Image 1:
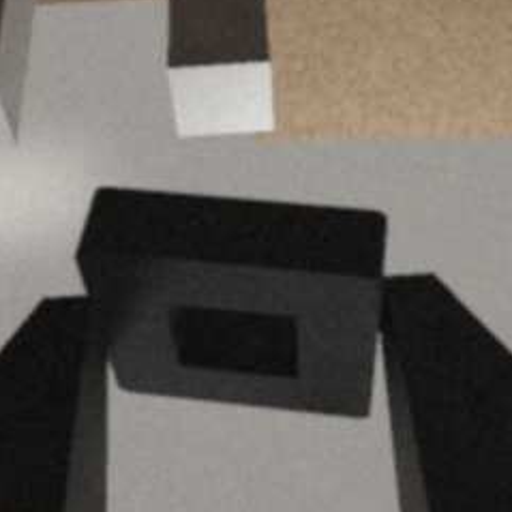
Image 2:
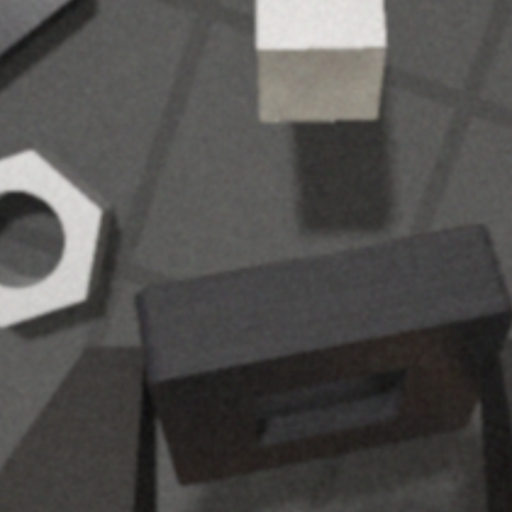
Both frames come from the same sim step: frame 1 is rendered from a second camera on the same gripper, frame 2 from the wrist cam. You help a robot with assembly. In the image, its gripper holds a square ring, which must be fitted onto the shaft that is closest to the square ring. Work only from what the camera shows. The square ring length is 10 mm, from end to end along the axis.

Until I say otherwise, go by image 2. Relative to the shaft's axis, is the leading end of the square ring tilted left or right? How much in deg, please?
left, 11°
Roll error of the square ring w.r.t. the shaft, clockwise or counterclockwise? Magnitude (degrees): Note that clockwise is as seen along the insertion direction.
0°
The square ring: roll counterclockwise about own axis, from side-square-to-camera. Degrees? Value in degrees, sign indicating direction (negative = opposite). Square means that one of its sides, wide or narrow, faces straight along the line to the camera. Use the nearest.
-6
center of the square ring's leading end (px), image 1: (246, 278)
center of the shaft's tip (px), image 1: (222, 100)
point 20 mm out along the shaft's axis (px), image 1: (226, 207)
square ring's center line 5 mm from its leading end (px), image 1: (240, 311)
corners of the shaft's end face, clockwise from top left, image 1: (167, 68), (270, 62), (273, 130), (178, 136)
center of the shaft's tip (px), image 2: (320, 85)
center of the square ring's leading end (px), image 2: (309, 327)
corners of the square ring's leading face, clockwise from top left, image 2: (130, 288), (490, 219), (445, 356), (166, 412)
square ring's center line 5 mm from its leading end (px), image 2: (319, 369)
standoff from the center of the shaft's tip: 32 mm
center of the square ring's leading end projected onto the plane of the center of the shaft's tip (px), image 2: (301, 87)
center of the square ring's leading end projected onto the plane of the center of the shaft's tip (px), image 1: (237, 98)
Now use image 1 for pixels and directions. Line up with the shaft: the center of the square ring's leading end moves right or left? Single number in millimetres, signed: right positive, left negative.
-2
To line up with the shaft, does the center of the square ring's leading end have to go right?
no
